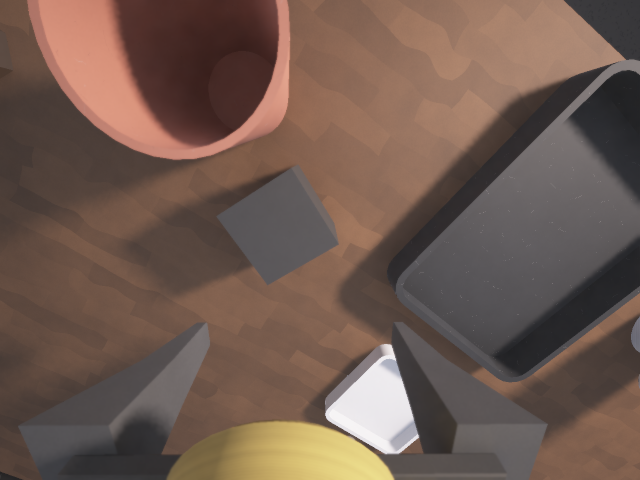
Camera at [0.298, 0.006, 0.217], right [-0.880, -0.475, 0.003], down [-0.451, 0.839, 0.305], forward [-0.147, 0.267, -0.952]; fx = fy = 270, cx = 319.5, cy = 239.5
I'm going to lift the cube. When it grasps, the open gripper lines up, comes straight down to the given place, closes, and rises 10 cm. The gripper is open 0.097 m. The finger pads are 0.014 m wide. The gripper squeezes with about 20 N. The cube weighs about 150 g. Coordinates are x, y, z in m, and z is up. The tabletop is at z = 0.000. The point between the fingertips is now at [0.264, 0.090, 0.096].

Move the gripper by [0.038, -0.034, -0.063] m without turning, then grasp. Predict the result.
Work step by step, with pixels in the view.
Open fingertips: [210, 218] and [349, 217]
Their height above the table: 0.033 m
Way in: clear.
The fingers overlap it by 0.022 m from their tips.
Width at the pads: 0.073 m
Once gripped, the pads press on it about 10° from head-on.
Weight: about 150 g
Center of mass: [284, 220], 0.004 m horizontally from the middle of where it's gripped
The pads can hold that.
Answer: It's held firmly, and lifts cleanly.

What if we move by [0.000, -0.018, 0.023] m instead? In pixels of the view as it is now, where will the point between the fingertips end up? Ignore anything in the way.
[315, 335]

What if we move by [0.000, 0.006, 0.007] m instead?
[294, 349]
